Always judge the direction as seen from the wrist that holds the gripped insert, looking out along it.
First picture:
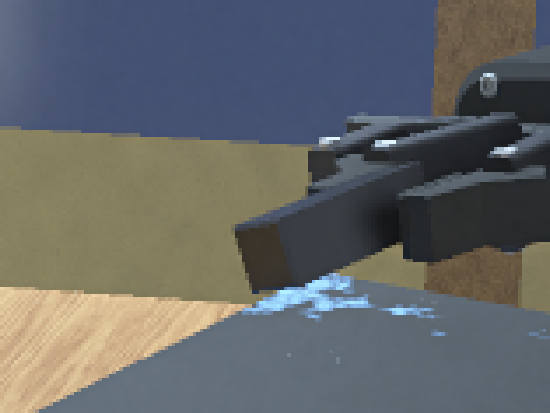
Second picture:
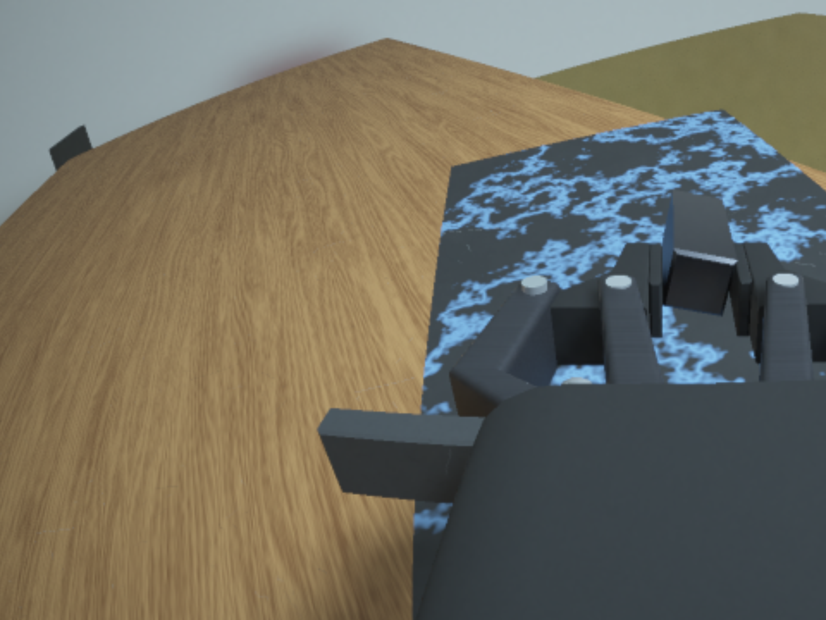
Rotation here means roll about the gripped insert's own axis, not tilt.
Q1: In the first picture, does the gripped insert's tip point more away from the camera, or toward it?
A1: toward

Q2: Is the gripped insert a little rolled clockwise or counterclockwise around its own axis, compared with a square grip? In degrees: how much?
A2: 12° clockwise

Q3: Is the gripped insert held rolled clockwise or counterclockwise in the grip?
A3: clockwise
